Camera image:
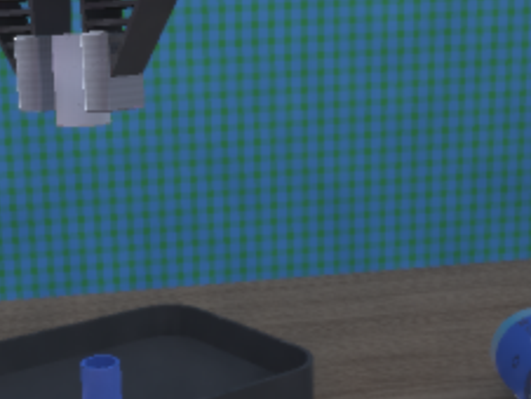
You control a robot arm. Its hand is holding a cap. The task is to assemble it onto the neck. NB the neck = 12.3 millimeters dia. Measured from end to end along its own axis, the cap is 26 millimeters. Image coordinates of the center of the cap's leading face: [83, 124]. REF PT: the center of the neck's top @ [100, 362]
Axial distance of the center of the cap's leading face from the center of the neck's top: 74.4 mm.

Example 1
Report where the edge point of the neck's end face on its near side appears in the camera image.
[100, 369]
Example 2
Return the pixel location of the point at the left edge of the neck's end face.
[80, 363]
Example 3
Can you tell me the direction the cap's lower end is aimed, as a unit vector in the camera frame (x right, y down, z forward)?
[0.05, 0.98, 0.19]
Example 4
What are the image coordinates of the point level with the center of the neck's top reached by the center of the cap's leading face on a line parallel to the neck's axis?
[97, 362]
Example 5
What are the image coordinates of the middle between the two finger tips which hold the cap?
[81, 109]
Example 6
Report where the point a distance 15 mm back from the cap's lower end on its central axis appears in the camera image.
[81, 73]
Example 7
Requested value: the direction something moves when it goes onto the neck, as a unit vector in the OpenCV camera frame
[0.05, 0.98, 0.19]
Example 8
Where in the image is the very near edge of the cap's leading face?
[84, 126]
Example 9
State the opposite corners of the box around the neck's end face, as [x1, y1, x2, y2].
[80, 355, 119, 369]
